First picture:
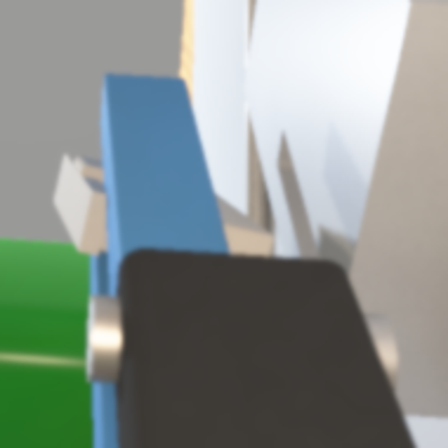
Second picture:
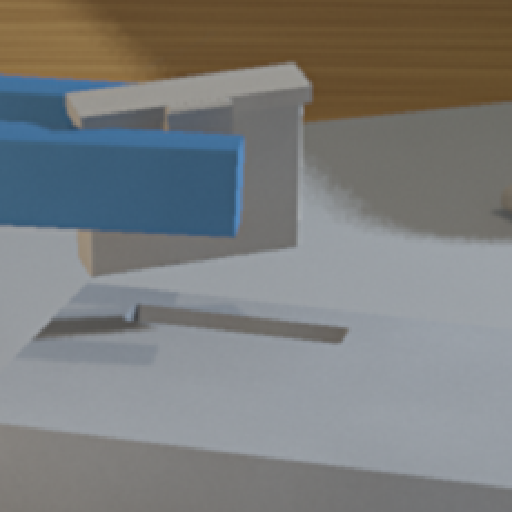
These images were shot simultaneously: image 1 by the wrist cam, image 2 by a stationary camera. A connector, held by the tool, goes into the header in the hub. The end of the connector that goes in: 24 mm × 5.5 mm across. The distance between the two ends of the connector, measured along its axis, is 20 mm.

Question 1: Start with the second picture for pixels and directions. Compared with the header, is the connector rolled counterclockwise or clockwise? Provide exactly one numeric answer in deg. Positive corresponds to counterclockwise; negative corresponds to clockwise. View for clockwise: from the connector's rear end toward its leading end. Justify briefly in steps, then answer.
Across its leading end, its midline runs from [83, 267] to [292, 236]
Matched to the header, that would run from [83, 239] to [295, 264]
So it's rolled about 31° counterclockwise
=> +31

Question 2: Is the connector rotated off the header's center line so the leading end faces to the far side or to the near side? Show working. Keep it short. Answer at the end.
If it were straight, the connector would be seen about 73° from end-on
It's seen about 62° from end-on
Its rear end leans 73 - 62 = 11° to the near side, so its leading end points to the far side
=> far side

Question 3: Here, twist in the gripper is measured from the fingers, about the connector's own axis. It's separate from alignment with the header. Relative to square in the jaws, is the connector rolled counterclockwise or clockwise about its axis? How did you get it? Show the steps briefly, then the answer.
Across its leading end, its midline runs from [83, 267] to [292, 236]
Square in the fingers, that would run from [80, 246] to [298, 257]
So it's rolled about 23° counterclockwise
=> counterclockwise

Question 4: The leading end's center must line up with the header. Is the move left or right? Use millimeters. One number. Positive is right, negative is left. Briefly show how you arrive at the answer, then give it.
Leading end at [188, 252], header at [236, 323]
Gap along the axis ≈ 7.8 mm
Pushed straight in, it lands at [185, 320]
Its miss has a component of 50.6 px left
Scale that way ≈ 9.07 px/mm
Offset = 50.6 / 9.07 = 5.6 mm
=> +5.6
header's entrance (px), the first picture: [297, 211]
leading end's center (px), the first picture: [238, 236]
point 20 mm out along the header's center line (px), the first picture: [128, 200]
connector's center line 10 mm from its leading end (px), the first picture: [153, 216]
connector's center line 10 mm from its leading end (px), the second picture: [188, 170]
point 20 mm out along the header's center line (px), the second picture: [244, 147]
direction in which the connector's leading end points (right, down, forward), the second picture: [0.04, 0.85, 0.52]
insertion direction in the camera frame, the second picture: [-0.02, 0.94, 0.35]
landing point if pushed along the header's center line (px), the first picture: [307, 240]

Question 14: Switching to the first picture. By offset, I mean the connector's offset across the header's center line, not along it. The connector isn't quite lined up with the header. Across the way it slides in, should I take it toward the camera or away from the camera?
away

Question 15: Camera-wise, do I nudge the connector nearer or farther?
farther
